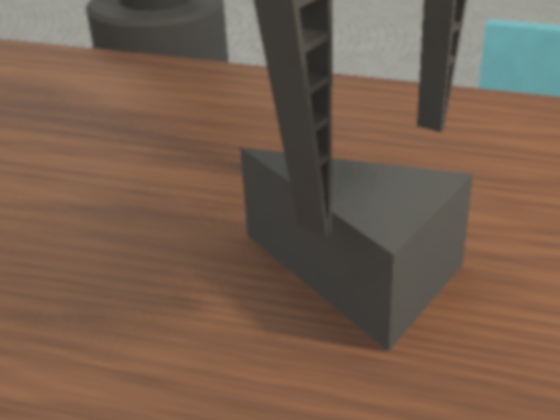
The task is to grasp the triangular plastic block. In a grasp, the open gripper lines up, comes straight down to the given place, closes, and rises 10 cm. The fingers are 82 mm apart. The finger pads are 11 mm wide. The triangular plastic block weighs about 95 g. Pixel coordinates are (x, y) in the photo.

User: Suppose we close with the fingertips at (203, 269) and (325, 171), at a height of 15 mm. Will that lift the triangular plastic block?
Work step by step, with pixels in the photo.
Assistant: Way in: clear.
The fingers overlap it by 26 mm from their tips.
Width at the pads: 13 mm
Once gripped, the pads press on it about 20° from head-on.
Weight: about 95 g
Center of mass: (364, 235), 42 mm horizontally from the middle of where it's gripped
The pads can hold that.
Answer: Yes
